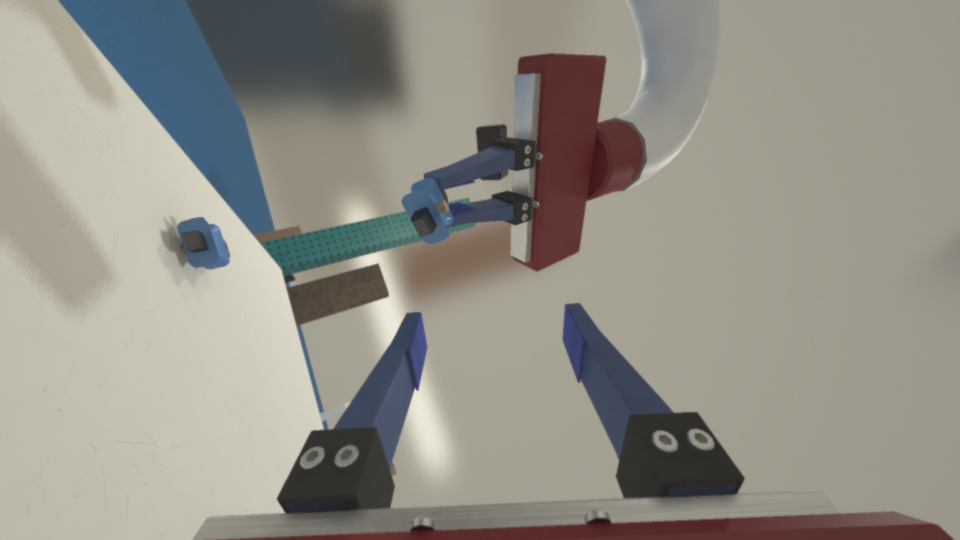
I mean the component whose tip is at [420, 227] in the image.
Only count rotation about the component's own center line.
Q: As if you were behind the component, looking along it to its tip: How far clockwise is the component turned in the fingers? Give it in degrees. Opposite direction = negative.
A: +21
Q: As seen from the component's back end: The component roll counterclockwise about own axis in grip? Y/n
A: No
